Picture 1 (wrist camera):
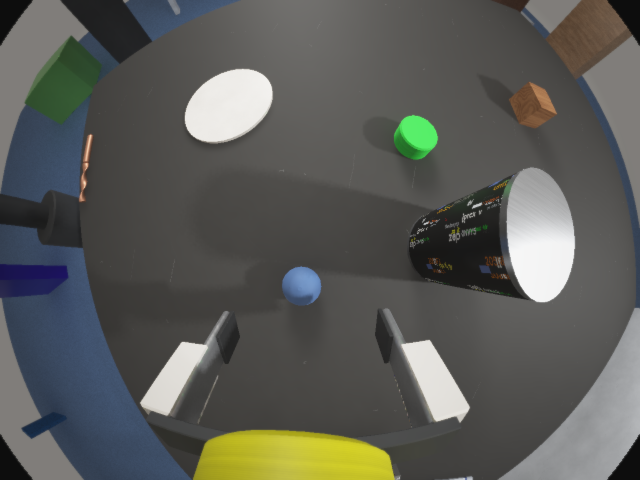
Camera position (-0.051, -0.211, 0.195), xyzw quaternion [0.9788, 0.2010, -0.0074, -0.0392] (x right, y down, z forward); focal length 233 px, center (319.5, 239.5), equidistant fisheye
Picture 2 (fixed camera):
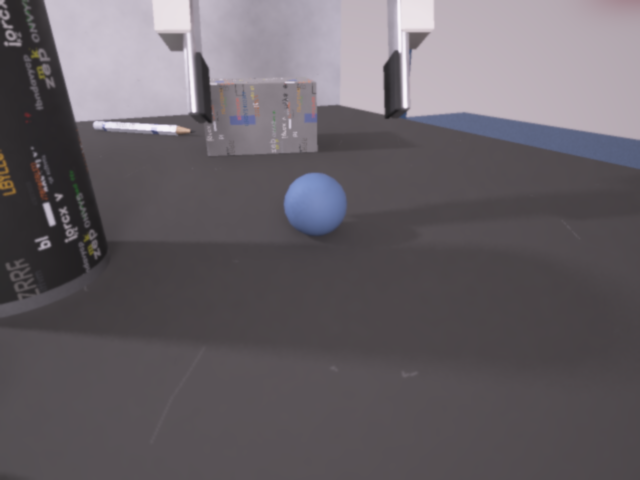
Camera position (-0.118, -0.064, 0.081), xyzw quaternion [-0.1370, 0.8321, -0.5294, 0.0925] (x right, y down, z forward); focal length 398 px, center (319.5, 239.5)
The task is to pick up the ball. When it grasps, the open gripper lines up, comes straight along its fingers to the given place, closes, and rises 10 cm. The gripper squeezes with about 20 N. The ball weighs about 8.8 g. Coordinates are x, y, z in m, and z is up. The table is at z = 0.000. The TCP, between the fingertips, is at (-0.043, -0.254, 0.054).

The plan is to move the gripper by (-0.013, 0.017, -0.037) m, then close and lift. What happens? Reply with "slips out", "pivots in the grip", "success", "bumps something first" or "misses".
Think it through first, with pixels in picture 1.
Open fingertips: (246, 285) and (359, 283)
Their height above the table: 0.017 m
Way in: clear.
The fingers overlap it by 0.014 m from their tips.
Width at the pads: 0.029 m
Once gripped, the pads press on it about 10° from head-on.
Weight: about 8.8 g
Center of mass: (301, 286)
The pads can hold that.
Answer: success

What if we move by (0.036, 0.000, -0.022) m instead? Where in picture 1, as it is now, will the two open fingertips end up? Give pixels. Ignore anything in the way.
(292, 336) and (410, 329)
